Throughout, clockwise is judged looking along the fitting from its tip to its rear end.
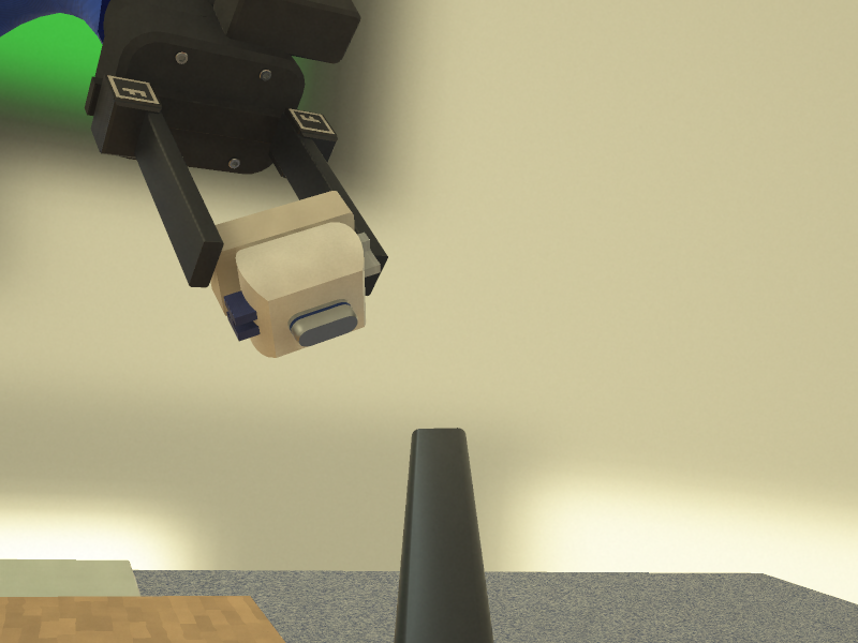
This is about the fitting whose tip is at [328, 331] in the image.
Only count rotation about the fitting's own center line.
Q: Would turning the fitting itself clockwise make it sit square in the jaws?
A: Yes
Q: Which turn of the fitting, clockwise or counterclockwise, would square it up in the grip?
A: Clockwise
